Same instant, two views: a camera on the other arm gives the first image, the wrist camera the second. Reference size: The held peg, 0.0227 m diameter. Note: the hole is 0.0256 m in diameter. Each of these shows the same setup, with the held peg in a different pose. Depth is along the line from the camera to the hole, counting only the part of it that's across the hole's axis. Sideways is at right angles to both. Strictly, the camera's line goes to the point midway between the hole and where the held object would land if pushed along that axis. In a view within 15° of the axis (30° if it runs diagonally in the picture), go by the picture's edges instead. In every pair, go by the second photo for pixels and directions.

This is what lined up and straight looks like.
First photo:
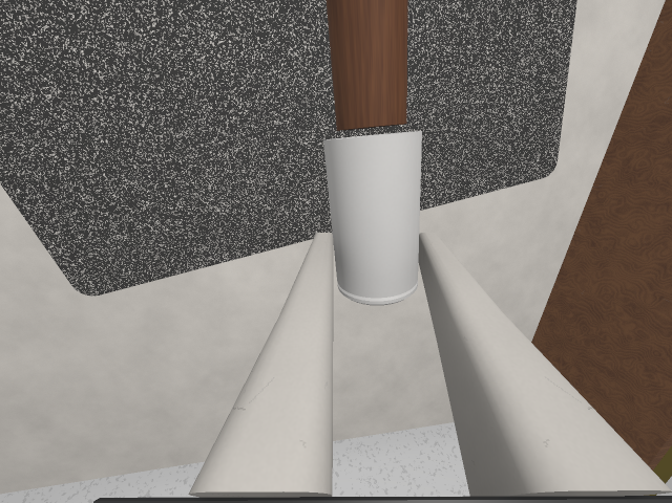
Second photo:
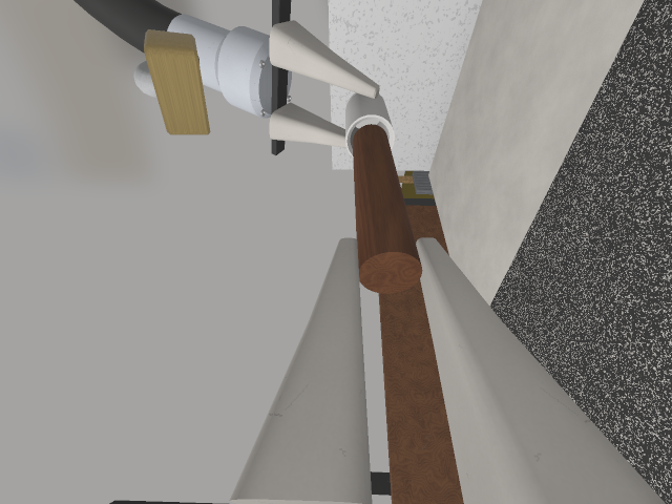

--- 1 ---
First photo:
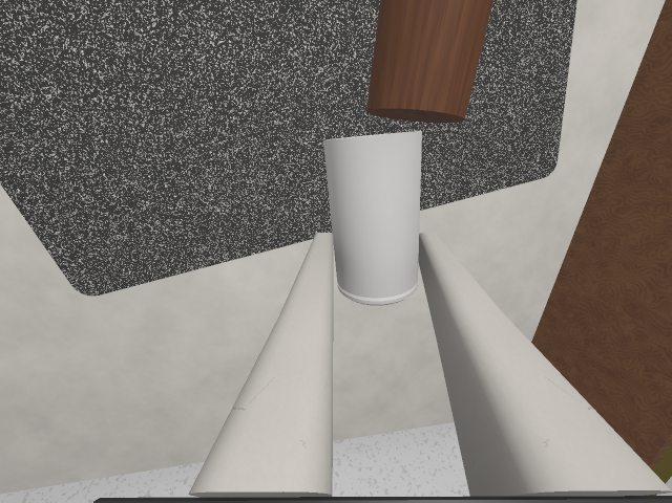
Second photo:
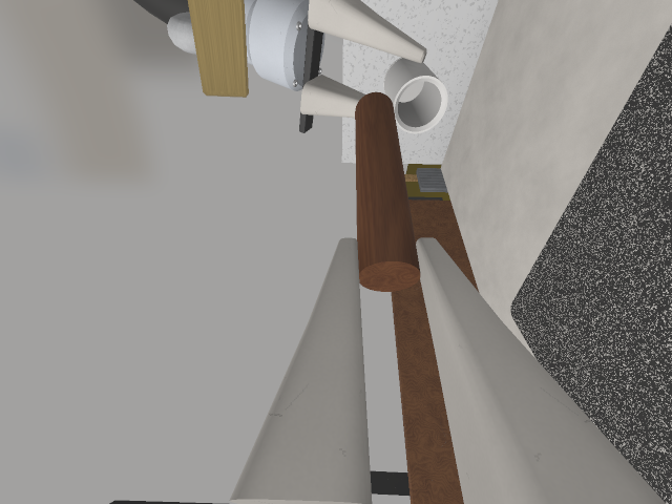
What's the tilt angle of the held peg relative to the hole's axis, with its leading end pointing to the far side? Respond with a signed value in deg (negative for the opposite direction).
-9
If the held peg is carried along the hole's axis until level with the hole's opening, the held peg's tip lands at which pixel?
[373, 109]
